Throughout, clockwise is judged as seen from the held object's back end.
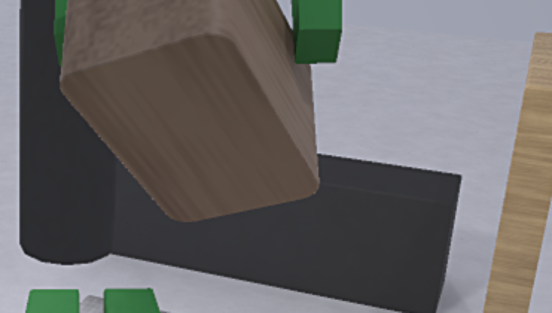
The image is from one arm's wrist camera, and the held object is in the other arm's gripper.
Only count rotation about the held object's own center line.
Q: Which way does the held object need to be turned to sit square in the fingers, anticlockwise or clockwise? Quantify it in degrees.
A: 23° anticlockwise
